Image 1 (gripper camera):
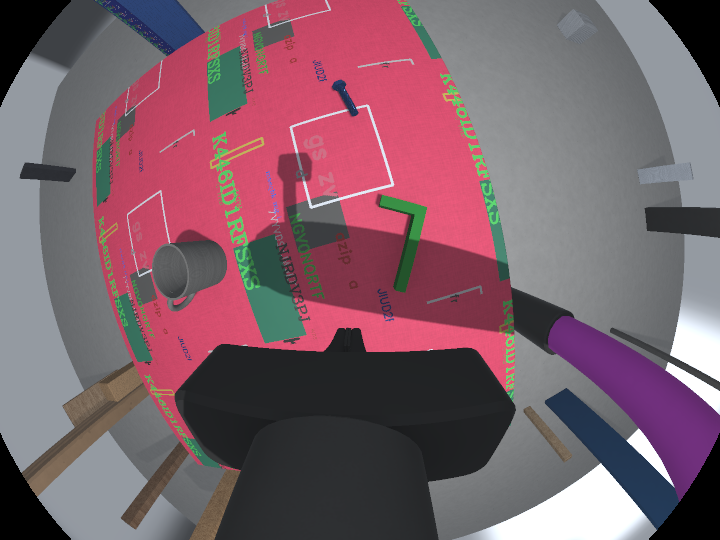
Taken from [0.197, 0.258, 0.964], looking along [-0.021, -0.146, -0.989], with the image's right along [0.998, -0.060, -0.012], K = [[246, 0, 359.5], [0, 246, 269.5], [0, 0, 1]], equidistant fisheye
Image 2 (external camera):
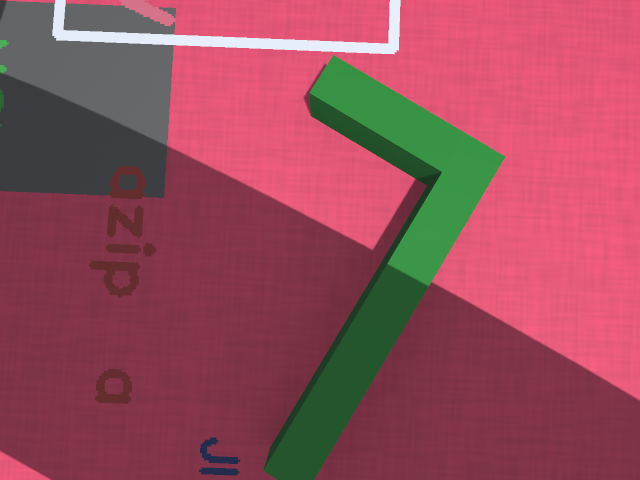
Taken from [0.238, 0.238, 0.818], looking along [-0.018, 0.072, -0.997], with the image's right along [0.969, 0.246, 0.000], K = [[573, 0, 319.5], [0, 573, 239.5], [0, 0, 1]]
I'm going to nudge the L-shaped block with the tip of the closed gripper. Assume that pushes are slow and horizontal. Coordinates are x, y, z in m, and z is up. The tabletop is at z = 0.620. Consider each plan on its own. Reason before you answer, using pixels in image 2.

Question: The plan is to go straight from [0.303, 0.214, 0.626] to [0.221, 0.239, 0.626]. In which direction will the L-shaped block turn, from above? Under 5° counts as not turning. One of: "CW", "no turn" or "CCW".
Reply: Center of mass: [382, 254]
Path: [491, 401] to [269, 266]
Looking along the push, its line passes 0.022 m left of the center of mass.
Pushing on the left turns it clockwise.
Answer: CW

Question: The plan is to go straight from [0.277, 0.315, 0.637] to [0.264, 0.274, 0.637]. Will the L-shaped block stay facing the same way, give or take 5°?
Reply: Center of mass: [382, 254]
Path: [493, 81] to [427, 191]
Looking along the push, its line passes 0.002 m left of the center of mass.
That leaves almost no lever to turn it.
Answer: Yes
